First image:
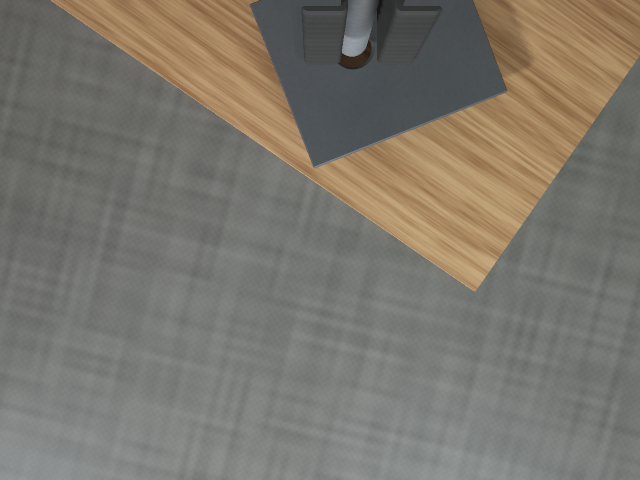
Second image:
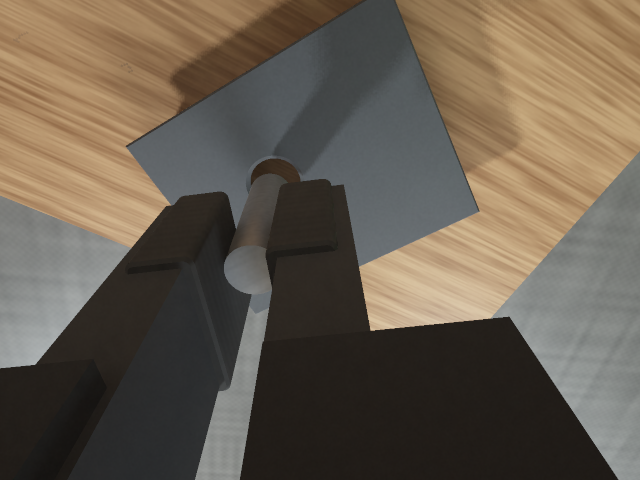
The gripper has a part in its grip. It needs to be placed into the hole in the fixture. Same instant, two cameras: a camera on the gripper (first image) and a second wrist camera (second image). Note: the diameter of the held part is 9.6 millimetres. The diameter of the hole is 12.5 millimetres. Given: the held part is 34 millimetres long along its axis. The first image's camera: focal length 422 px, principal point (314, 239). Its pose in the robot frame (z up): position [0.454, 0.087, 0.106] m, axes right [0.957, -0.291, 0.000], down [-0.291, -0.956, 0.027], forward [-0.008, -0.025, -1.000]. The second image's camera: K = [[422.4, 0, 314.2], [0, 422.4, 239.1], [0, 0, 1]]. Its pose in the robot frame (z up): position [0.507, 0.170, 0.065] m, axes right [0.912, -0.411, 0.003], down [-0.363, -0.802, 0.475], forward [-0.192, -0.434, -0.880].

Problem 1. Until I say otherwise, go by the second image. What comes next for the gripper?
It's lined up and straight, so push it straight in.
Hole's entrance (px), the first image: (352, 46)
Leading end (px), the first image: (352, 41)
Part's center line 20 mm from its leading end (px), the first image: (358, 7)
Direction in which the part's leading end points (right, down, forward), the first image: [0.00, -0.03, 1.00]
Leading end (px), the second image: (270, 193)
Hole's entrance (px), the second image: (275, 184)
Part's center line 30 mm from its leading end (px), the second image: (255, 258)
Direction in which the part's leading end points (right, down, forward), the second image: [0.00, -0.47, 0.88]
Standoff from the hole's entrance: 0.0048 m
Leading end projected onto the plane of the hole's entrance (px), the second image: (272, 185)
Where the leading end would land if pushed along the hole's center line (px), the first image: (350, 47)
